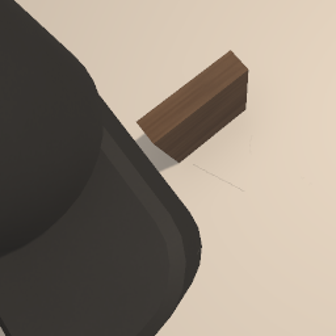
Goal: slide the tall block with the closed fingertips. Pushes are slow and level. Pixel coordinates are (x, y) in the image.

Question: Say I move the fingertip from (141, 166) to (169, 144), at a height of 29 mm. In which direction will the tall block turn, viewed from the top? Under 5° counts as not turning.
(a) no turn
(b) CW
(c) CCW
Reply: a
